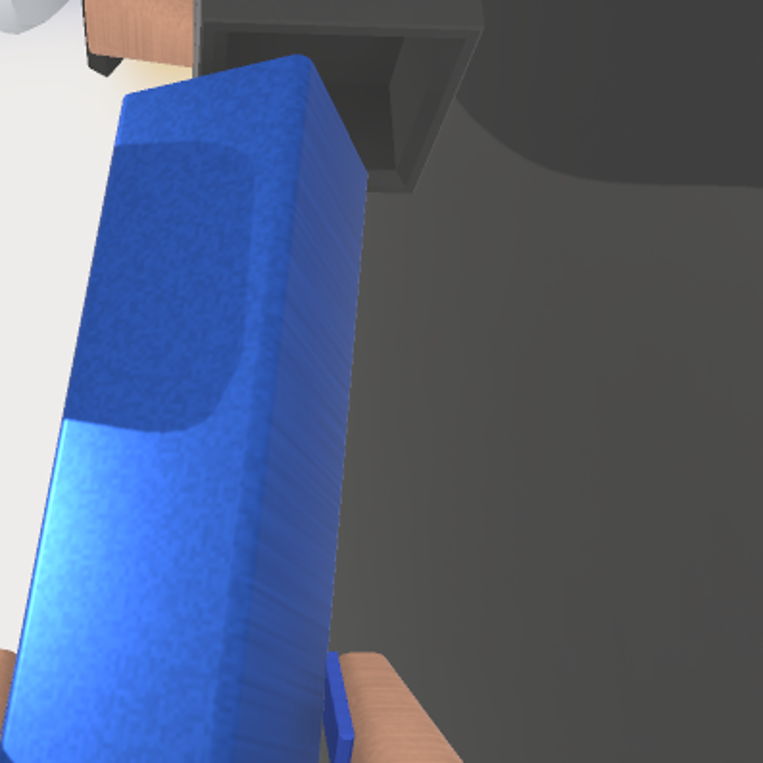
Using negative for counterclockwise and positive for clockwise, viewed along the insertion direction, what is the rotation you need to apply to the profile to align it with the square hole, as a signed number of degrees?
+28°
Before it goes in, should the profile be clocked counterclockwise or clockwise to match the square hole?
clockwise
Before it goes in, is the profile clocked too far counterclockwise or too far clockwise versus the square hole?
counterclockwise
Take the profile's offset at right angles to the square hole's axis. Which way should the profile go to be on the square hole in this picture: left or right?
right
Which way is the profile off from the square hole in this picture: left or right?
left
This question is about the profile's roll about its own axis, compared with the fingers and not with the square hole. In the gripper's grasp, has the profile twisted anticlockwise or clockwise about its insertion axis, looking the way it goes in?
Anticlockwise
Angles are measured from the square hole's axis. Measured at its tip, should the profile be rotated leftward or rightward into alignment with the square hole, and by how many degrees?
Leftward, 7°
